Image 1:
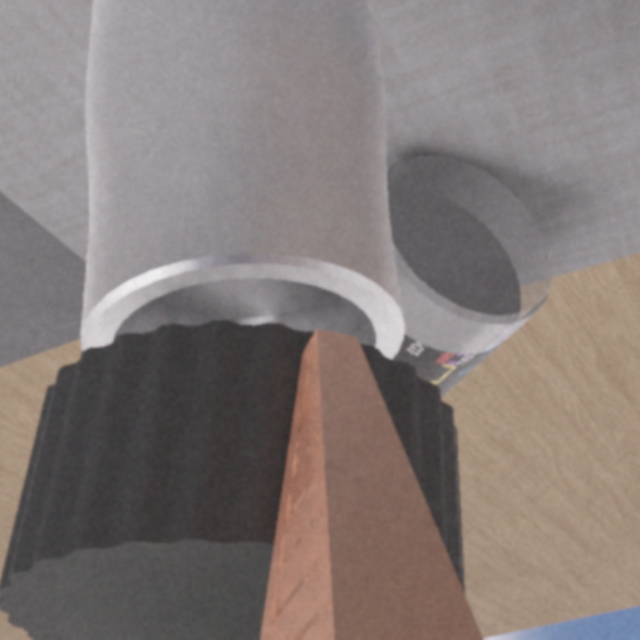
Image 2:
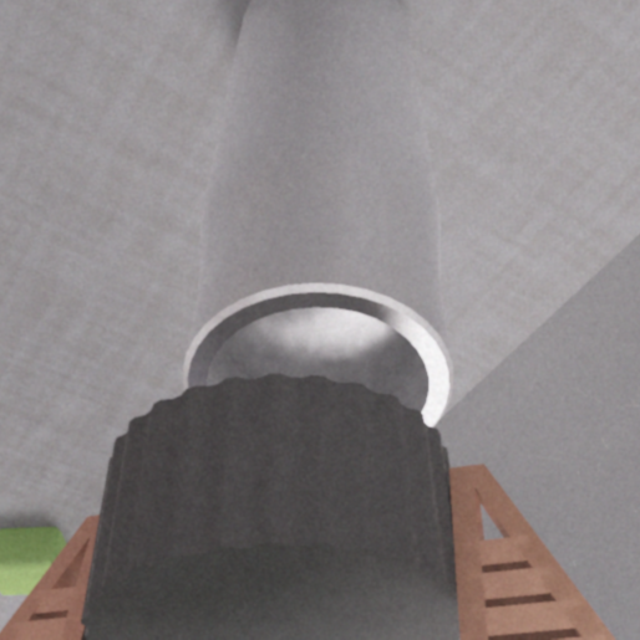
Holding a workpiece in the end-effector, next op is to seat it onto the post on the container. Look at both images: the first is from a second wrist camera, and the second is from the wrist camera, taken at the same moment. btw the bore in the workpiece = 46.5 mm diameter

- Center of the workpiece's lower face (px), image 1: (253, 431)
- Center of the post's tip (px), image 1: (246, 350)
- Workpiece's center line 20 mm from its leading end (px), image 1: (238, 591)
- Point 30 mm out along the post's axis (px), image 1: (253, 565)
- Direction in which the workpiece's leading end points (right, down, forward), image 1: [0.02, -0.79, 0.61]
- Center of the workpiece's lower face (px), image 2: (282, 475)
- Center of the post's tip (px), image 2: (319, 391)
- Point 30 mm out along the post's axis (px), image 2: (316, 550)
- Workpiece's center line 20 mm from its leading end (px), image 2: (280, 603)
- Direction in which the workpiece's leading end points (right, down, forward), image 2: [-0.06, -0.74, 0.67]
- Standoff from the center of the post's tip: 15.1 mm
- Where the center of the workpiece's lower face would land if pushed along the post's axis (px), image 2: (286, 402)
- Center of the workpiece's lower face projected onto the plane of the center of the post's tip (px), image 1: (249, 327)
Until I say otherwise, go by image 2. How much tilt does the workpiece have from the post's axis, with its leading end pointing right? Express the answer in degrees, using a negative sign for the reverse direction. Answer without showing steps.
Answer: -2.2
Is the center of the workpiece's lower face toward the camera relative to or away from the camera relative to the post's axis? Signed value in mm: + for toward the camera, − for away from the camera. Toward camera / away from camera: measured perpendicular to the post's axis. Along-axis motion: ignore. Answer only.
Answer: -3.0
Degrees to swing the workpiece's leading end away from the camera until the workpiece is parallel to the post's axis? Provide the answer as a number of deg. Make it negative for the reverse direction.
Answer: 6.6
